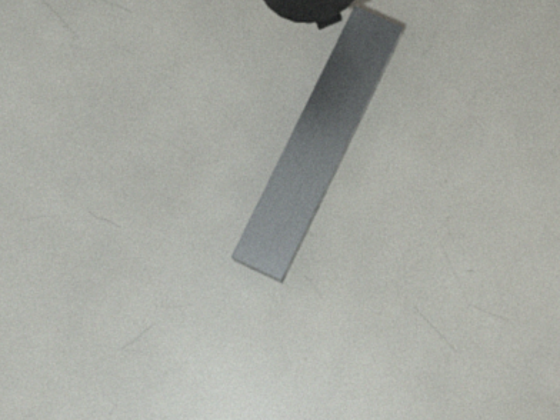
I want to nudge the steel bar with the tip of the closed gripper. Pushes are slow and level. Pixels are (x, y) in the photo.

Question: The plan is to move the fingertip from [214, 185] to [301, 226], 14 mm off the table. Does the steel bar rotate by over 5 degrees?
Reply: Yes
